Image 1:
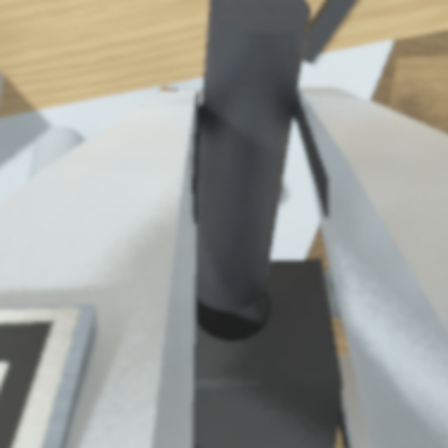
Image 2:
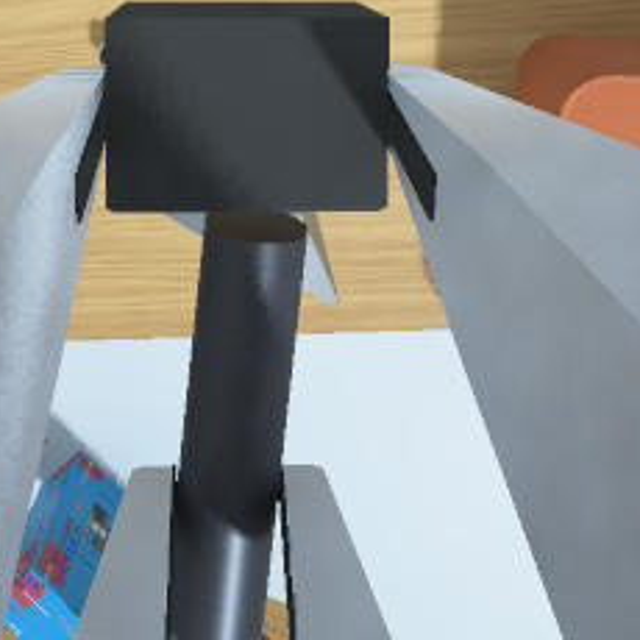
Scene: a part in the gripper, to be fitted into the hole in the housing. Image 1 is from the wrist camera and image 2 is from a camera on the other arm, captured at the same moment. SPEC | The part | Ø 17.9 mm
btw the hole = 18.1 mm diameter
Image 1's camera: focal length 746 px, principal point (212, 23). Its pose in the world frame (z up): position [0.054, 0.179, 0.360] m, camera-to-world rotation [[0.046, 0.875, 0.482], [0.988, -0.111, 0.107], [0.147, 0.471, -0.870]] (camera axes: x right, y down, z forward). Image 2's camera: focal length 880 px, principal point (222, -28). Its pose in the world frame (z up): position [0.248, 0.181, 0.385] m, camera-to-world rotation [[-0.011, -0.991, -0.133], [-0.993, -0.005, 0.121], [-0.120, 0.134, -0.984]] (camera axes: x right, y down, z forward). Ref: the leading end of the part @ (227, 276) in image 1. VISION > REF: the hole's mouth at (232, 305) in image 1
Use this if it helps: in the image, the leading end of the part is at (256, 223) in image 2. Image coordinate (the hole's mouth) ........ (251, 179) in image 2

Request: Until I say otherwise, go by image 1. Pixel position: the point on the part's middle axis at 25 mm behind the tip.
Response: (236, 196)
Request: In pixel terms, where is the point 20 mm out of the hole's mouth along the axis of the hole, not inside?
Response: (230, 248)
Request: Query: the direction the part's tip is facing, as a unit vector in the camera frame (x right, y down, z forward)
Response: [-0.07, 0.84, 0.53]
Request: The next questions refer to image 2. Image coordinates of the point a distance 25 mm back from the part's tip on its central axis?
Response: (241, 362)
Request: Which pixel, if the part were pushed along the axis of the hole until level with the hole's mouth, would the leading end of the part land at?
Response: (256, 177)
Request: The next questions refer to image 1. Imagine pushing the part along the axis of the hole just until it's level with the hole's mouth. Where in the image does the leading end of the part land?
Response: (228, 299)
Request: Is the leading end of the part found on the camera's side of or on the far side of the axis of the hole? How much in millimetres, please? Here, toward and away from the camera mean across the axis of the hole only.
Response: 1.7 mm to the far side
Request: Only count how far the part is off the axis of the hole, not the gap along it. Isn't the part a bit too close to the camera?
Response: No
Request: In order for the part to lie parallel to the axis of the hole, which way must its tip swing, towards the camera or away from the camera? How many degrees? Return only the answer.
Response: 2° away
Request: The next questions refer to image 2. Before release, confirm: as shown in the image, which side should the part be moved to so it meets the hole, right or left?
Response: Left
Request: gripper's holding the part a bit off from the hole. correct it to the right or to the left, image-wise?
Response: to the left
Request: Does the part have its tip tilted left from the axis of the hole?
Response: No
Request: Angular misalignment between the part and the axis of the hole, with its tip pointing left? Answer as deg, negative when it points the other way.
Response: -6
